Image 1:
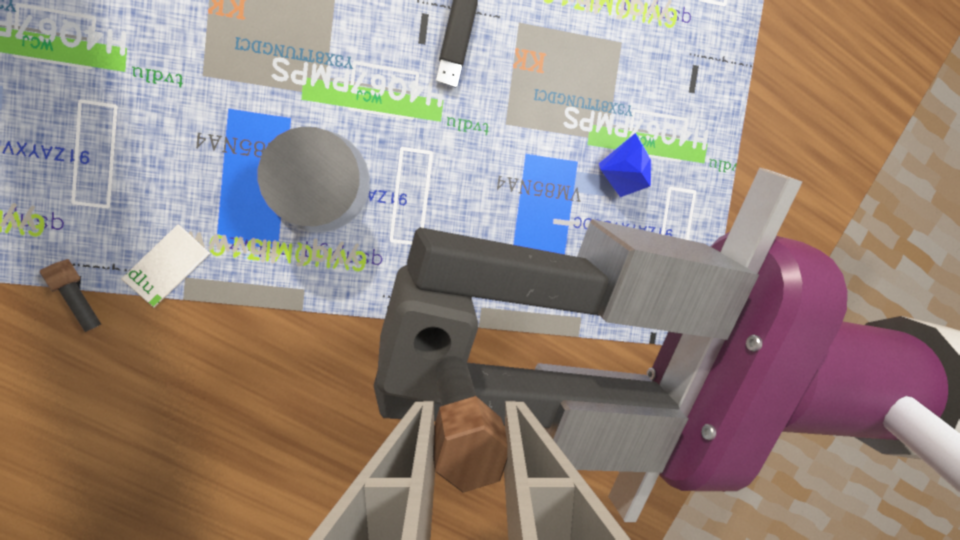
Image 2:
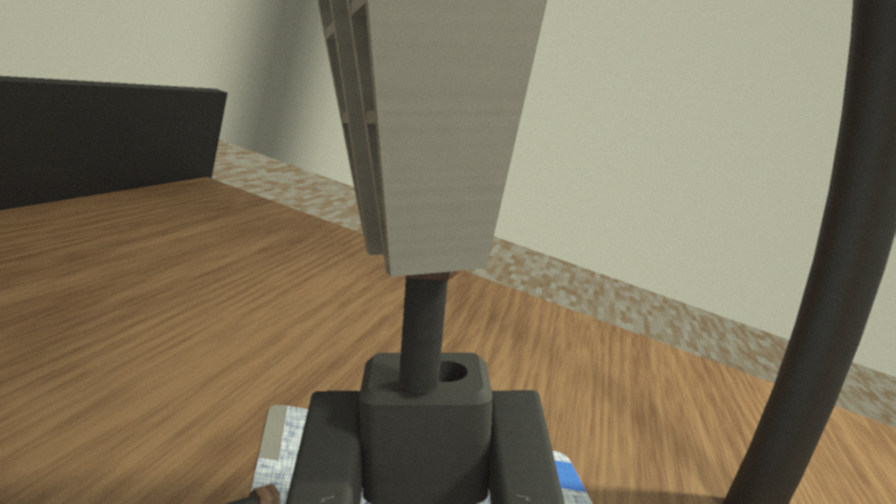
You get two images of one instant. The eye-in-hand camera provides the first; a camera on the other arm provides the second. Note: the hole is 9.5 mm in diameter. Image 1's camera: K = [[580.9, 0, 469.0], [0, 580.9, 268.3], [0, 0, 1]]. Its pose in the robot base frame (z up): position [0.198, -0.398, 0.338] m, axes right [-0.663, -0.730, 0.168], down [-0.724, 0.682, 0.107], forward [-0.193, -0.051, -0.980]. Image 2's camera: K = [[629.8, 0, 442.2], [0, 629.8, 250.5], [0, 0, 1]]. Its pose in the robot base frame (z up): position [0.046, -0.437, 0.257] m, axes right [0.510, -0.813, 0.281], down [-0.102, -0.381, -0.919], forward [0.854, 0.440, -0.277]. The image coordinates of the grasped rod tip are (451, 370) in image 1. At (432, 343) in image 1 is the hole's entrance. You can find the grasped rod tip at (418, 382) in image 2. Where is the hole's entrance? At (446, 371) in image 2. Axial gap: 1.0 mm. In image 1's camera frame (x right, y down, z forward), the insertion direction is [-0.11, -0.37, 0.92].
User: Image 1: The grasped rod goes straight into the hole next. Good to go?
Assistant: Not yet. Swing the grasped rod's back end 3° to the left and 3° further from the camera, pivoting on its tip. Shift the grasped rod 4.0 mm to the left and 8.0 mm nearer to the camera. Then guide it straight in.
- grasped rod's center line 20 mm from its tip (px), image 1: (461, 412)
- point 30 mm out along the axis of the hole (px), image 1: (439, 414)
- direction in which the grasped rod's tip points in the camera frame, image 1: [-0.14, -0.31, 0.94]
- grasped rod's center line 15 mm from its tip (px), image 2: (423, 317)
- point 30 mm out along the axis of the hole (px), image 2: (448, 241)
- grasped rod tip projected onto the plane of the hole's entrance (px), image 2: (418, 386)
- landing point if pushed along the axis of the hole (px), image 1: (451, 368)
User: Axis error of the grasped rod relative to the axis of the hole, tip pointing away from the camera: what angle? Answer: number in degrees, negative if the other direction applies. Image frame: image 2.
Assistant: +1
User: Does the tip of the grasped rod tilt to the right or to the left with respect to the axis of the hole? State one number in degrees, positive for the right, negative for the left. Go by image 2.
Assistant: -4
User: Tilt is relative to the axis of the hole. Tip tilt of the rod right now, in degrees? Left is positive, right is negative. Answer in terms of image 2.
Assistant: +4°
